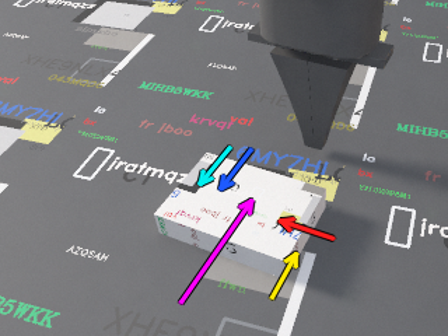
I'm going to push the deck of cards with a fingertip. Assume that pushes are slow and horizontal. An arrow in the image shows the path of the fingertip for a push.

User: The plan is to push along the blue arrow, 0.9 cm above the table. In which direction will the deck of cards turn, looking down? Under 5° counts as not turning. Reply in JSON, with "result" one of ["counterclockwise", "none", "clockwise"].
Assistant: {"result": "counterclockwise"}
